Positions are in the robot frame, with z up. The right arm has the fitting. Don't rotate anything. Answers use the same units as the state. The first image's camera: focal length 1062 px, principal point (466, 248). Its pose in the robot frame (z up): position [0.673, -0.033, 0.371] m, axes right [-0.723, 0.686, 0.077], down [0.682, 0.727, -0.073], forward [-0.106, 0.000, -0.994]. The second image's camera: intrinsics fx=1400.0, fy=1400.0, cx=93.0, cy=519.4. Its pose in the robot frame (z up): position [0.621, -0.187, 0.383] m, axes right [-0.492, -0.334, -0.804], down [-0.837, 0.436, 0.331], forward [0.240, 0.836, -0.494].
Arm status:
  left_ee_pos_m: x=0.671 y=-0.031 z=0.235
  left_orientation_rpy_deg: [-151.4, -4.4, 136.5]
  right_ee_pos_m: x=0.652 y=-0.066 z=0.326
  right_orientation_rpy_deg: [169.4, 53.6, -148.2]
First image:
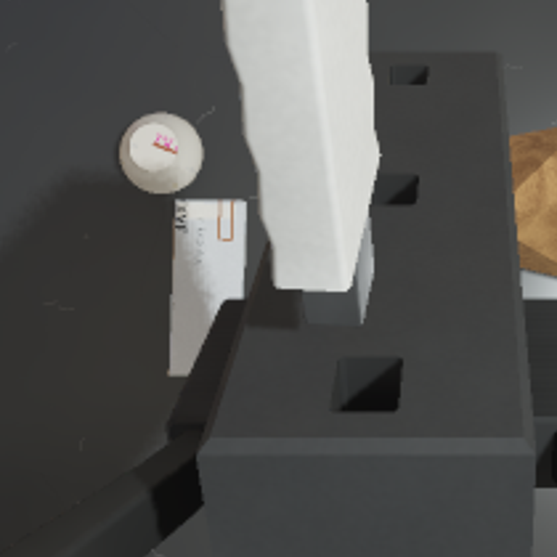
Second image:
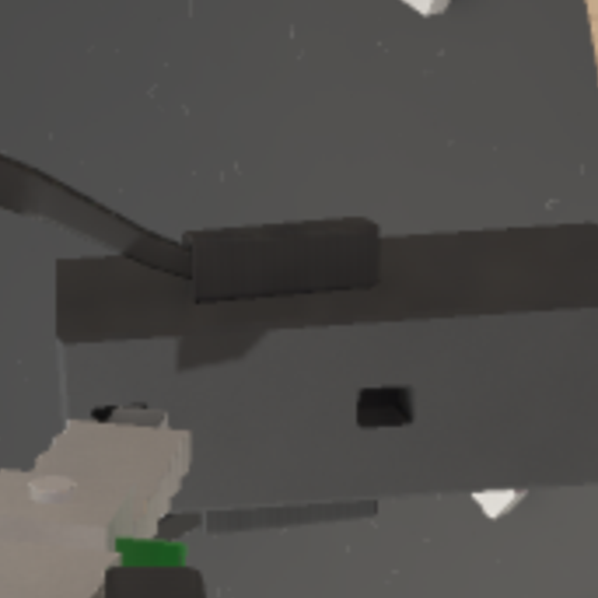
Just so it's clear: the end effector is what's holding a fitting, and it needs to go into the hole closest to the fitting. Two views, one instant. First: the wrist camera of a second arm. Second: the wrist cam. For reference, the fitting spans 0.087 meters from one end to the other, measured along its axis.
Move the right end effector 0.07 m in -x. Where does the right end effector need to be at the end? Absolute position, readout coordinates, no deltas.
x=0.582 y=-0.066 z=0.326
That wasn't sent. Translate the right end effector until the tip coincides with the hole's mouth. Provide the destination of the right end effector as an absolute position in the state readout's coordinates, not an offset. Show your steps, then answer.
Now at x=0.652 y=-0.066 z=0.326
Move by x=0.003 y=0.007 z=-0.002
x: 0.652 + 0.003 = 0.655
y: -0.066 + 0.007 = -0.059
z: 0.326 - 0.002 = 0.324
Answer: x=0.655 y=-0.059 z=0.324
